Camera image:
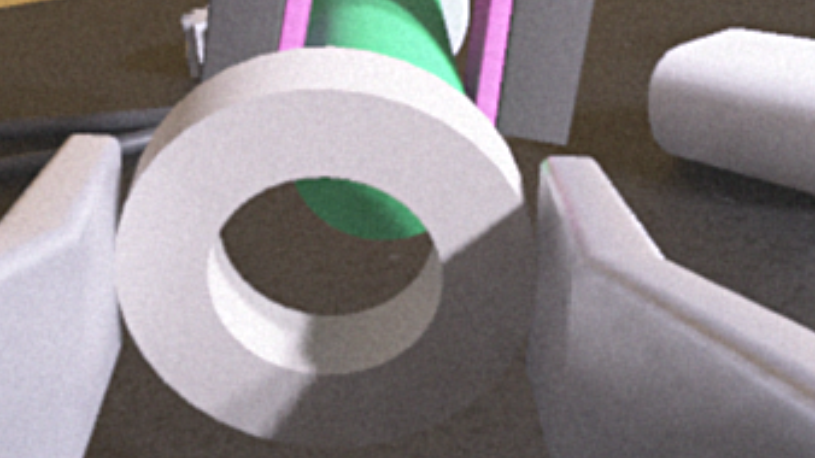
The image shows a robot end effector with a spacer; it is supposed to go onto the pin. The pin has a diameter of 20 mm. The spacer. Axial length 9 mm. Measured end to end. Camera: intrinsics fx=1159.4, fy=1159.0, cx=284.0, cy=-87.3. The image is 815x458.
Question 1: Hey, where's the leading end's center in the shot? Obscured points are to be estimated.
[326, 225]
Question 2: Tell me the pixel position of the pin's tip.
[382, 155]
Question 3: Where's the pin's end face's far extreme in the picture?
[382, 240]
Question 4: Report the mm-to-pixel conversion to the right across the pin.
9.4
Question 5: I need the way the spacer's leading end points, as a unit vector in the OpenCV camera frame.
[0.06, -0.32, 0.94]
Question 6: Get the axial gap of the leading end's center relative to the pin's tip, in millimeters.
4.0 mm
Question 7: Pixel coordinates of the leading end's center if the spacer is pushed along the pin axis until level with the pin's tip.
[327, 206]
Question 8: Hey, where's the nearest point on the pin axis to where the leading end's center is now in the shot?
[383, 172]
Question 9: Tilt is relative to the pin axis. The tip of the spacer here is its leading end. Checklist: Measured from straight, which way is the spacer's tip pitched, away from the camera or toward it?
The tip is pitched 5.1° toward the camera.
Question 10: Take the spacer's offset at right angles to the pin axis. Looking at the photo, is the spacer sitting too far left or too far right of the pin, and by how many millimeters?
Too far left, 6.0 mm
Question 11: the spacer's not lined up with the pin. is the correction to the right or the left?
to the right
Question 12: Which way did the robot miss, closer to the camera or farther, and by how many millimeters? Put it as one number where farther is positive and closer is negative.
+6.0 mm
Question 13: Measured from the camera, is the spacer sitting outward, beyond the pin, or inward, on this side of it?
Outward
